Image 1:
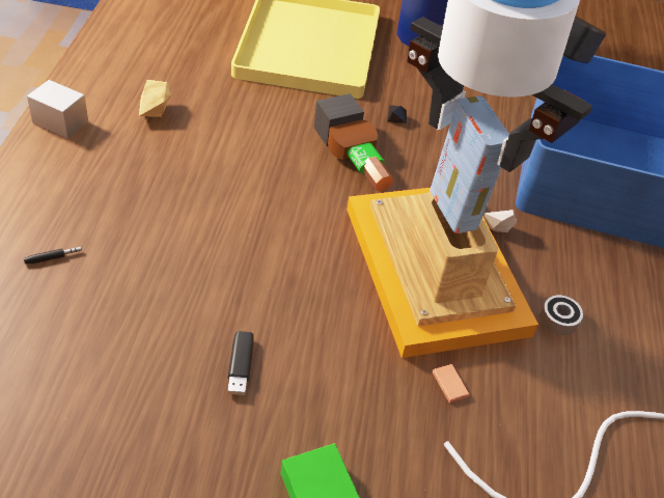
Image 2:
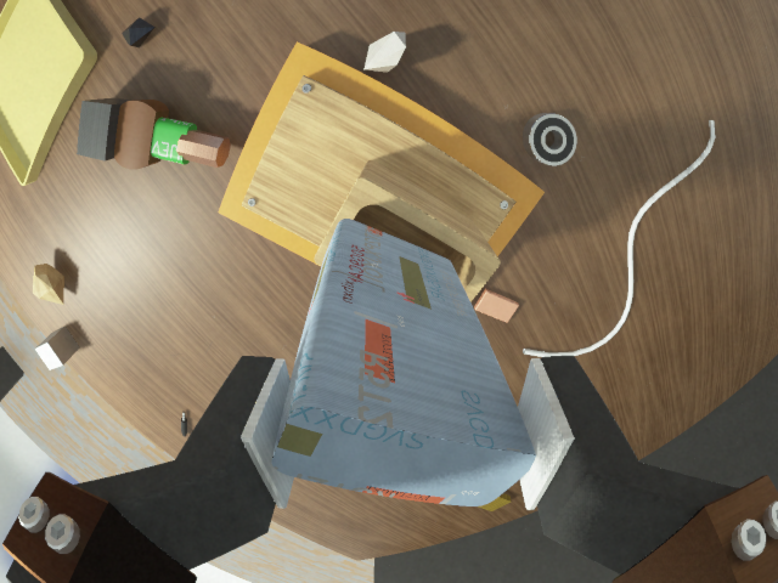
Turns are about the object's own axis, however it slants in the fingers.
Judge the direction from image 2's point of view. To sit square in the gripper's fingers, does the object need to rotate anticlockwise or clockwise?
anticlockwise

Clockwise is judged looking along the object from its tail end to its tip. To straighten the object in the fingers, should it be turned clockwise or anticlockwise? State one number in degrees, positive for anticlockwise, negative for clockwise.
26

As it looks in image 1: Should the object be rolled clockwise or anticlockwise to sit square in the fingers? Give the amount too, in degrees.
anticlockwise, 26°

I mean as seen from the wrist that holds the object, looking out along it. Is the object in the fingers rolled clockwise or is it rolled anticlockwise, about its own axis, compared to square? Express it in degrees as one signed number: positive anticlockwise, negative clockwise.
-26
